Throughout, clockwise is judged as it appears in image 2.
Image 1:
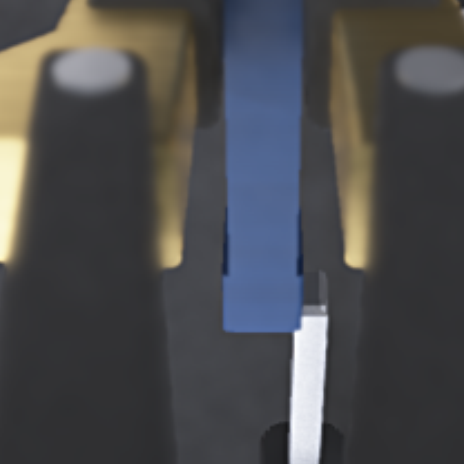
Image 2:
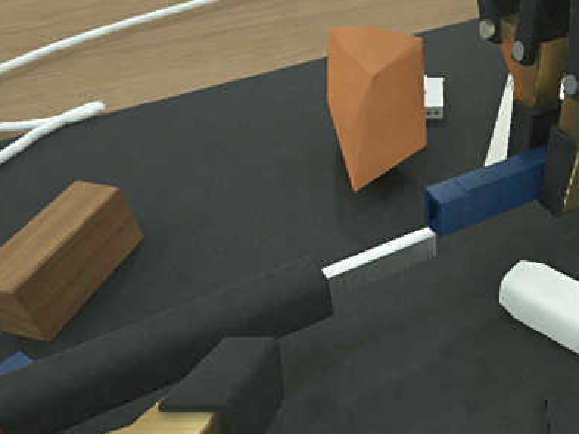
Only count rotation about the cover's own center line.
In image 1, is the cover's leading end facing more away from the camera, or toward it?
away
